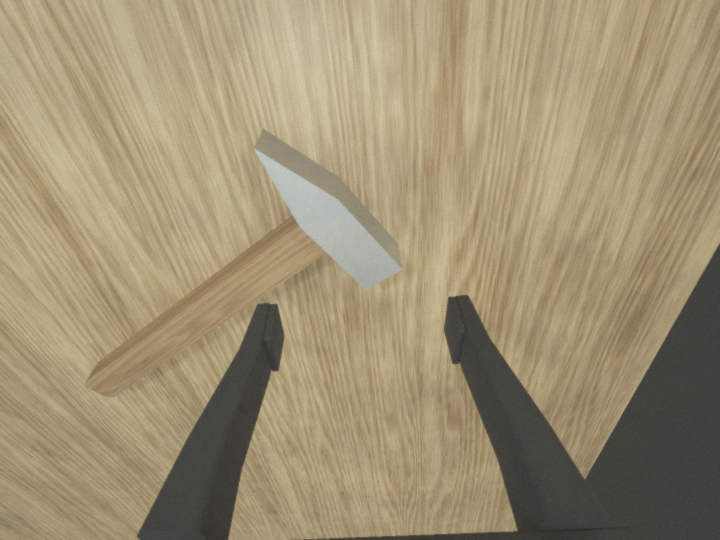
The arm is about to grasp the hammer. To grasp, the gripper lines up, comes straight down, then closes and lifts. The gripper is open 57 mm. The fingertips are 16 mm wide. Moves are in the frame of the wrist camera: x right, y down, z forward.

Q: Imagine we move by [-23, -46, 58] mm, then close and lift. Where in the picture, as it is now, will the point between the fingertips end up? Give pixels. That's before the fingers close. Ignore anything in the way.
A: [315, 209]

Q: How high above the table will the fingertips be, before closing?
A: 13 mm

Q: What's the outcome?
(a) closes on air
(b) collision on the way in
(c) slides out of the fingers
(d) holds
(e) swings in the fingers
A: d

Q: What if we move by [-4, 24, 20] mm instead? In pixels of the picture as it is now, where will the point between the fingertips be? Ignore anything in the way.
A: [353, 370]

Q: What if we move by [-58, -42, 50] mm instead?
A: [240, 215]
